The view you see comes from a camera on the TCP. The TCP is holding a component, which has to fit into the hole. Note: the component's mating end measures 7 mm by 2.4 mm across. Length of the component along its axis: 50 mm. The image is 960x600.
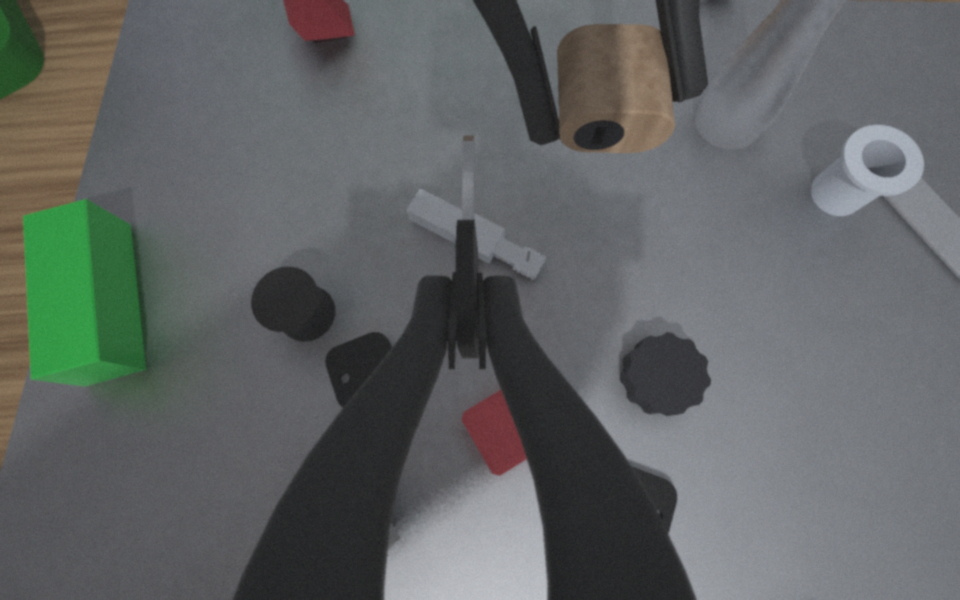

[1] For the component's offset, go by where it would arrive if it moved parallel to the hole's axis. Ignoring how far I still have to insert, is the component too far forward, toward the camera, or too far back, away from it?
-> It's too far forward.
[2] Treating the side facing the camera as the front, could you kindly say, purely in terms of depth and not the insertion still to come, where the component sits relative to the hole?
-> In front of it
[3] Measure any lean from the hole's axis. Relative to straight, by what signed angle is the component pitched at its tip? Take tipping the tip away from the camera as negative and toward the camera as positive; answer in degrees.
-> +2°
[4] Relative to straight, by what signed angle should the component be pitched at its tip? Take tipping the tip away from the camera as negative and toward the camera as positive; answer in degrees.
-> -2°
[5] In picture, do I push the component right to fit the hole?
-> Yes
